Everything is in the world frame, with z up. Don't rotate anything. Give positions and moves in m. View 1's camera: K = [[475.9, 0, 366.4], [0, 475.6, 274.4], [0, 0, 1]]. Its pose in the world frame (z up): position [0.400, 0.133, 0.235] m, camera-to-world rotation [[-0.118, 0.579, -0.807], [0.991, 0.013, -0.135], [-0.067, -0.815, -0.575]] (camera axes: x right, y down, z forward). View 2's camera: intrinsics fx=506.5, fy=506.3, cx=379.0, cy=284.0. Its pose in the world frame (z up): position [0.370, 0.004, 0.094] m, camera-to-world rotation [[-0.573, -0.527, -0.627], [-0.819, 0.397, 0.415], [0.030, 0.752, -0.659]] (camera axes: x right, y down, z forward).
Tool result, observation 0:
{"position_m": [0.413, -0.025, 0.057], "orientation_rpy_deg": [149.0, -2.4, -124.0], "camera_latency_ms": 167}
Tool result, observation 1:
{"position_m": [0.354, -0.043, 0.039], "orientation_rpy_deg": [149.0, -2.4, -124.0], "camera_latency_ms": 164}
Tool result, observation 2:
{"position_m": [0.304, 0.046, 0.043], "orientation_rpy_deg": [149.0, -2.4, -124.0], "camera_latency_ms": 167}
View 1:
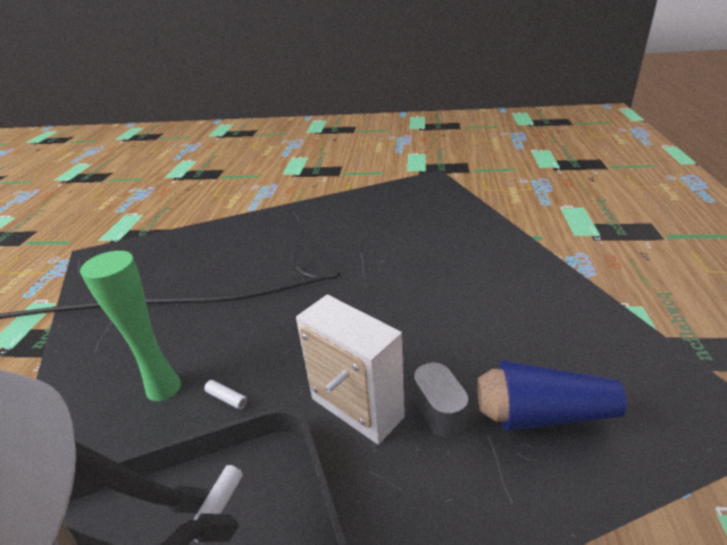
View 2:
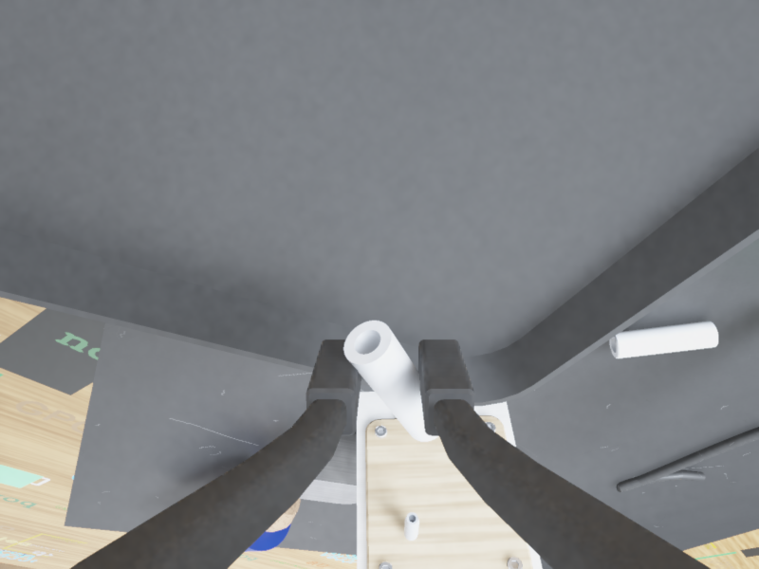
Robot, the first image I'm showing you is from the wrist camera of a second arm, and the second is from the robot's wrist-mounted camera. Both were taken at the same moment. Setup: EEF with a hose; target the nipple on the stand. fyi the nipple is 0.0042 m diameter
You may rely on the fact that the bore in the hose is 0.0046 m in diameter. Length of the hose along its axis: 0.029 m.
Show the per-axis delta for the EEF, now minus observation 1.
[-0.050, 0.089, 0.004]

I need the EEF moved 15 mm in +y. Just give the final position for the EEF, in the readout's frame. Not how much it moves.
[0.304, 0.061, 0.043]
